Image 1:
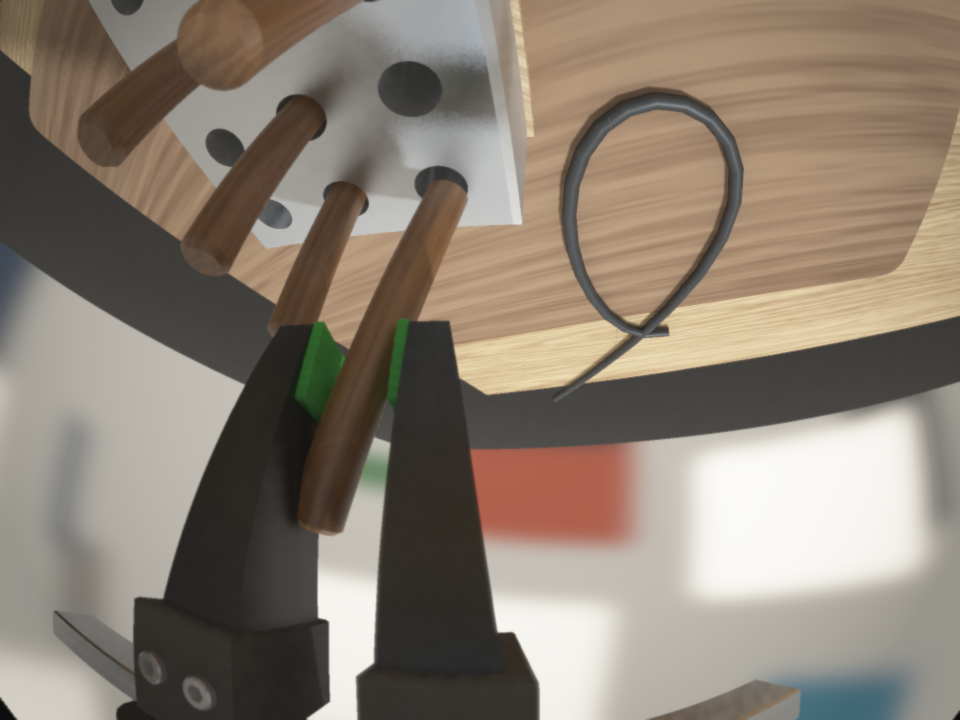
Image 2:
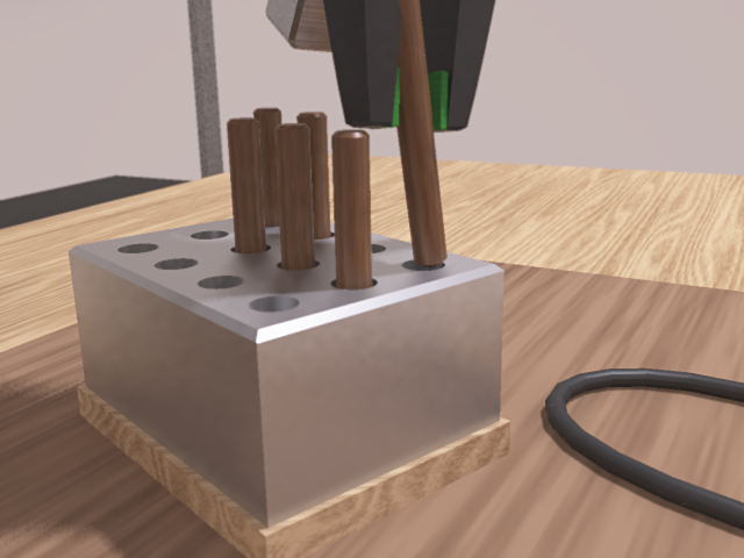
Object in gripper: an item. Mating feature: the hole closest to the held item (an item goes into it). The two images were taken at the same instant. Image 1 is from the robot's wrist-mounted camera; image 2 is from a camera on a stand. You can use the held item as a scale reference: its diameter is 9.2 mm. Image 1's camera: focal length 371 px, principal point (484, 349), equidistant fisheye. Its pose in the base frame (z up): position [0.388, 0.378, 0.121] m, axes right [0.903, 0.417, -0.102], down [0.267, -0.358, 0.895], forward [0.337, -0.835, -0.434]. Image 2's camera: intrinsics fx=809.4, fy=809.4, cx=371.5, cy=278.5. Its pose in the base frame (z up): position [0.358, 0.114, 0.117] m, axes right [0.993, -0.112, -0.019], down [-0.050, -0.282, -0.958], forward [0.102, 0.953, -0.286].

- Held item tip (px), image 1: (449, 192)
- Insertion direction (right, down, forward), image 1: [0.10, -0.89, 0.43]
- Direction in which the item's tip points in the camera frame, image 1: [0.27, -0.89, 0.37]
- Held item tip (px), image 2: (430, 261)
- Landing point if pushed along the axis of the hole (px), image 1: (449, 190)
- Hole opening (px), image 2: (423, 264)
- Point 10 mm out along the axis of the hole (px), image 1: (432, 217)
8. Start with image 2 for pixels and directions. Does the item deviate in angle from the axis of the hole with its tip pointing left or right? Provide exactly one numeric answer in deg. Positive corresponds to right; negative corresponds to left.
+6
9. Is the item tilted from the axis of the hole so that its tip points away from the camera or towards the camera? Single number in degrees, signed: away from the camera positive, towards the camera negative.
+8
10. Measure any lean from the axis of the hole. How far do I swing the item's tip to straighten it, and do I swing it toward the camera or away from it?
8°, toward the camera
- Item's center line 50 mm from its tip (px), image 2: (409, 77)
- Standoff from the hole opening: 0.8 mm
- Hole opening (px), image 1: (440, 187)
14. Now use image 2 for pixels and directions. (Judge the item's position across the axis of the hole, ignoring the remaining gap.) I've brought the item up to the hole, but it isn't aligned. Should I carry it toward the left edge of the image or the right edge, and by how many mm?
The left edge, 2.1 mm
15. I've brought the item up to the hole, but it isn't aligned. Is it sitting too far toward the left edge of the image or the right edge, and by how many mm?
The right edge, 2.1 mm
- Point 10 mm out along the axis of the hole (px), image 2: (423, 229)
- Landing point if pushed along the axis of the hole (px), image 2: (430, 264)
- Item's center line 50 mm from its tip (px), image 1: (353, 411)
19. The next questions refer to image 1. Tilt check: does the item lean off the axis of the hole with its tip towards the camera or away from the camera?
Towards
